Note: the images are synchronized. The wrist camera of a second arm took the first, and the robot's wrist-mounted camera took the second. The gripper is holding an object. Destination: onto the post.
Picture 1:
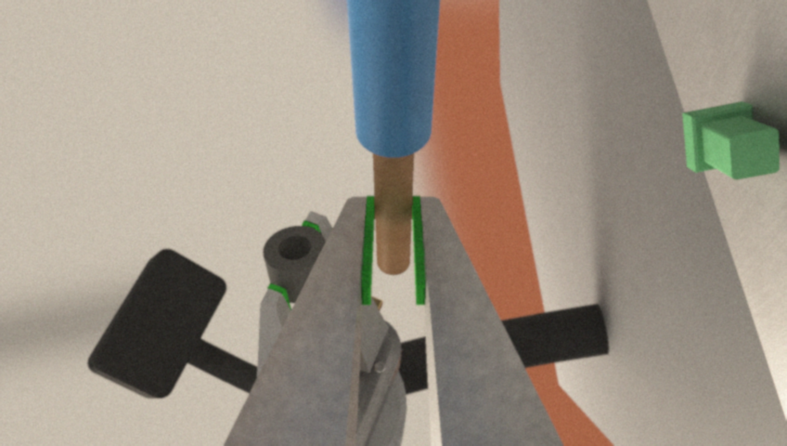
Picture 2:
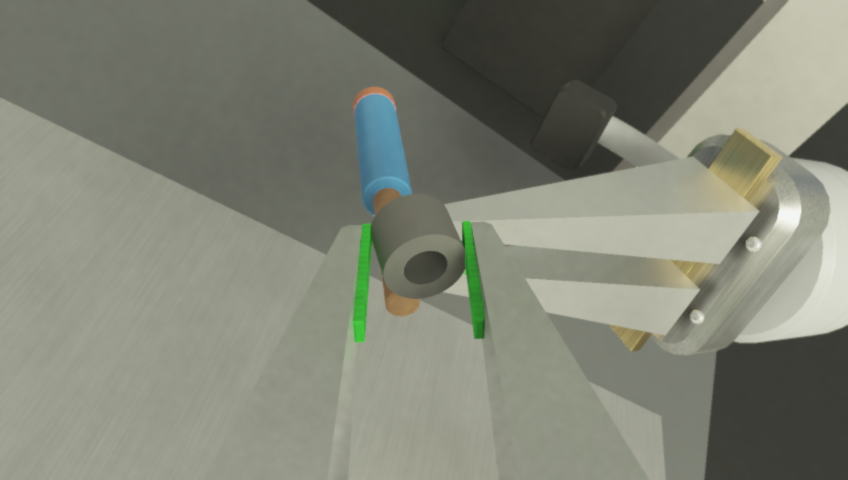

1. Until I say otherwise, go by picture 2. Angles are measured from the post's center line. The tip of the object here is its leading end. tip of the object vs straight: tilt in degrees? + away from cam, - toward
-5.7°
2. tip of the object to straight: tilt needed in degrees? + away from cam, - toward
+5.7°
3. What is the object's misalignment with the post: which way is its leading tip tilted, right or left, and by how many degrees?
Left, 7.1 degrees
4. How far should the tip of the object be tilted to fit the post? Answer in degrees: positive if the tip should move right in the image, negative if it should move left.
+7.1°
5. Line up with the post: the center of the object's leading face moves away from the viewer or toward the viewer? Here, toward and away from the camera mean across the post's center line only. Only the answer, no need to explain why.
Away
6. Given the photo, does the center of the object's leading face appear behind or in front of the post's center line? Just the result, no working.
In front
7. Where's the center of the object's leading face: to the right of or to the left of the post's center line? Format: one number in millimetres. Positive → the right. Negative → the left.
4.4
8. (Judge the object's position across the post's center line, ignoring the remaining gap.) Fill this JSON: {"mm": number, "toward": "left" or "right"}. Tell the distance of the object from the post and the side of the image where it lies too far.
{"mm": 4.4, "toward": "right"}
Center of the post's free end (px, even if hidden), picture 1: [393, 262]
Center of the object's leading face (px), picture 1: [294, 247]
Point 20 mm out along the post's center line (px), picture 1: [393, 301]
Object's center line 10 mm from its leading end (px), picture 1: [299, 272]
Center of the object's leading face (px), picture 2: [409, 225]
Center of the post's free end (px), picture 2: [402, 305]
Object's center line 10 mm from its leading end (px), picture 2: [421, 256]
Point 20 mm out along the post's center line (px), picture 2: [411, 366]
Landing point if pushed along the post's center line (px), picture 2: [406, 209]
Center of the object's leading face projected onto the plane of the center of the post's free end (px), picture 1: [291, 234]
